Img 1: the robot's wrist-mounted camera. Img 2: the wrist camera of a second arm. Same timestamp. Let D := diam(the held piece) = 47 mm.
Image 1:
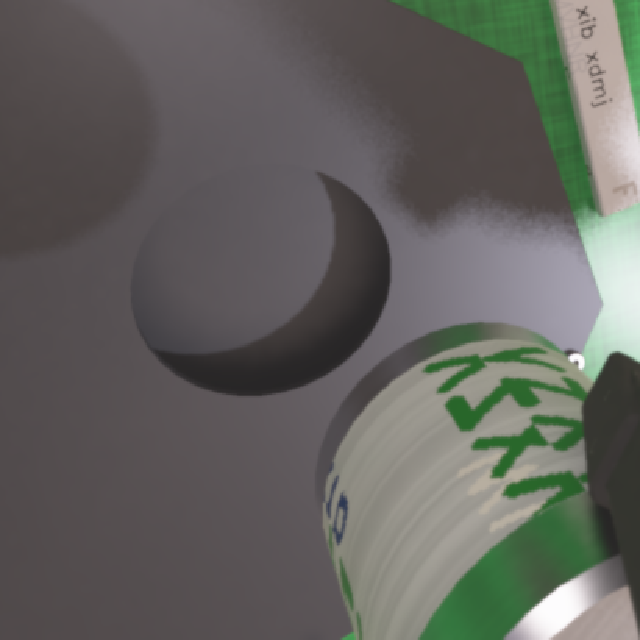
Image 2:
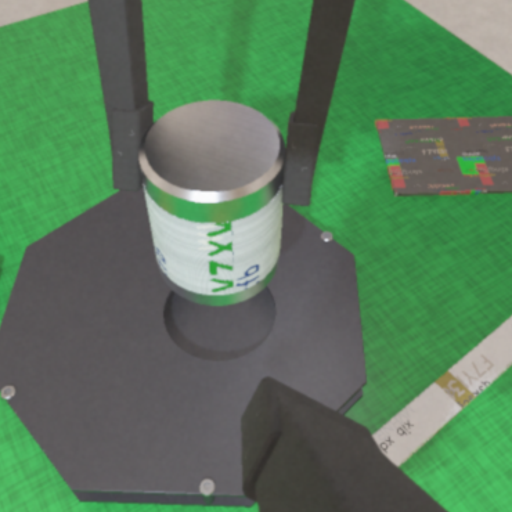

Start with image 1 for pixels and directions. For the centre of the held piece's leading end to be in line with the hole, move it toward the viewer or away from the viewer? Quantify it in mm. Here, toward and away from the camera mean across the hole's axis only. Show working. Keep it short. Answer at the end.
Image 1: leading end at (458, 448), hole at (269, 283)
Image 2: leading end at (218, 257), hole at (219, 310)
Let g be the gap along the axis, d the offset away from image 1's camera, and s the offset to the right in image 1
s ≈ 17.4 mm
In image 1 it looks 36.7 mm out along the axis: 0.38 g + 0.92 d - 0.1 s = 36.7
In image 2 it looks 20.3 mm out along the axis: 0.54 g - 0.52 d - 0.66 s = 20.3
Solving: g = 70.9 mm, d = 12.5 mm
Answer: 12.5 mm toward
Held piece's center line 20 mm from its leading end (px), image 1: (502, 520)
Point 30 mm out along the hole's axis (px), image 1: (289, 337)
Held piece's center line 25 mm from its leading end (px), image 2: (216, 215)
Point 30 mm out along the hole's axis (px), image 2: (217, 274)
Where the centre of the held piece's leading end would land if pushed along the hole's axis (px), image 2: (224, 348)
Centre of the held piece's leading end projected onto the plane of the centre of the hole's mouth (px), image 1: (362, 293)
